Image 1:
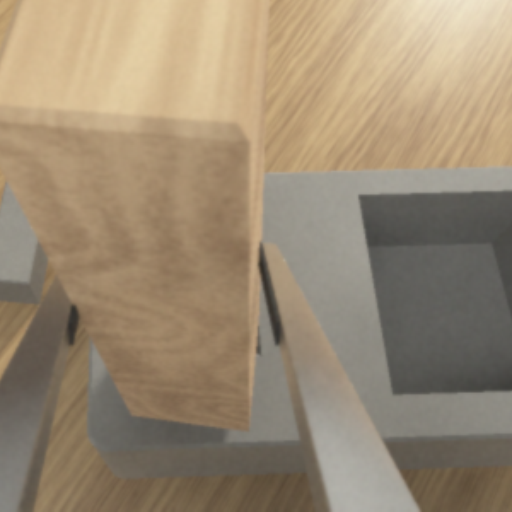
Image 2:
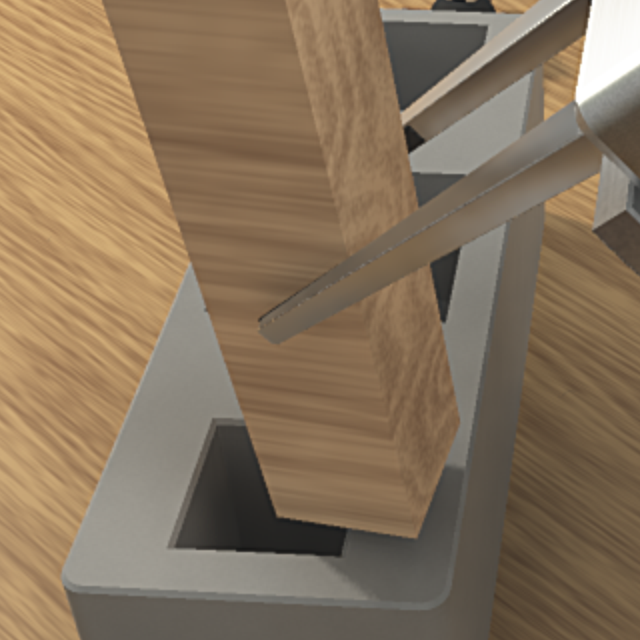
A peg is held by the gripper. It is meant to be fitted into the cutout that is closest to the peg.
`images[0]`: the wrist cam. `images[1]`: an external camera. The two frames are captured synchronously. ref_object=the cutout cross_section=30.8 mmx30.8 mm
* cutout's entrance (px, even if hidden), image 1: [192, 293]
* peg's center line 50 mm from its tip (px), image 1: [182, 285]
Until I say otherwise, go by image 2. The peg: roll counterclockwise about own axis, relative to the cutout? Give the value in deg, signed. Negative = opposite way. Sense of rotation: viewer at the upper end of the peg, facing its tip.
-10
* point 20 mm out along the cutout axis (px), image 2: [263, 410]
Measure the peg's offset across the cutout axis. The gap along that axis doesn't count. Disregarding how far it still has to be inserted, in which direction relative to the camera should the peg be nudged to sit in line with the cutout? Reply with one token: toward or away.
away
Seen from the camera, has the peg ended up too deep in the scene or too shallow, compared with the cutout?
Too shallow
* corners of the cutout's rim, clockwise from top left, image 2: [216, 421], [370, 428], [340, 553], [173, 544]
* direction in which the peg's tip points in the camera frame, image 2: [0.06, 0.75, 0.66]
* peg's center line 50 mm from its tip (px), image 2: [323, 287]
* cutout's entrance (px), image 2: [275, 484]
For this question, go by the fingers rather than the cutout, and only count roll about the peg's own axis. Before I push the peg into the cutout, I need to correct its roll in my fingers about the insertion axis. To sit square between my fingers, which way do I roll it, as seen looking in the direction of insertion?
Counterclockwise
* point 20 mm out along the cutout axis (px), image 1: [194, 267]
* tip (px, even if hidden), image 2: [372, 472]
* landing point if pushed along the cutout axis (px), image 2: [373, 487]
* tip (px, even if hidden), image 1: [197, 364]
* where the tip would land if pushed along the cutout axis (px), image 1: [197, 368]
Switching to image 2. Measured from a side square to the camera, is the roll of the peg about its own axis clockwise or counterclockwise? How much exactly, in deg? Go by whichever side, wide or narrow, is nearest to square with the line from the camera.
clockwise, 31 deg
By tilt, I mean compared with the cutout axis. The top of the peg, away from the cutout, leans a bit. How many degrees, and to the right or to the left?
5° to the left
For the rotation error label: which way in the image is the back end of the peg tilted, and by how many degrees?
Left, 5°
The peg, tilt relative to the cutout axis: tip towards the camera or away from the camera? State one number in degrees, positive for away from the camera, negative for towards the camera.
3
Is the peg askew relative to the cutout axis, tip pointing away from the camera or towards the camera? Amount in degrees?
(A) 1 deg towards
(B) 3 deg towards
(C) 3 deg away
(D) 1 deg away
C
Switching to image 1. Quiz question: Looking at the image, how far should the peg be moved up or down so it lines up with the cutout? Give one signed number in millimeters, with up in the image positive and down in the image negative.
+18.8 mm
